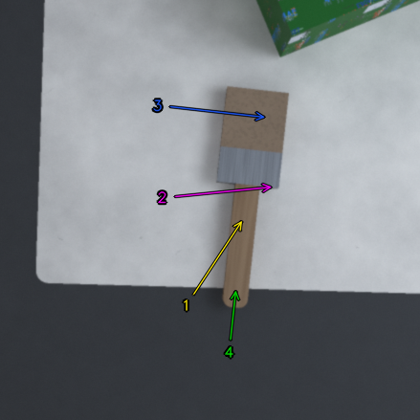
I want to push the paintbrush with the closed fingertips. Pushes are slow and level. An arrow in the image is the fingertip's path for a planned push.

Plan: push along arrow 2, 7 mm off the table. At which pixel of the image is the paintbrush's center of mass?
[247, 178]

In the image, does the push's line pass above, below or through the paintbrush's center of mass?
Below it

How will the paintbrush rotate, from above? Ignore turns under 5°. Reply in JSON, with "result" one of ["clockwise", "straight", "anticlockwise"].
{"result": "anticlockwise"}
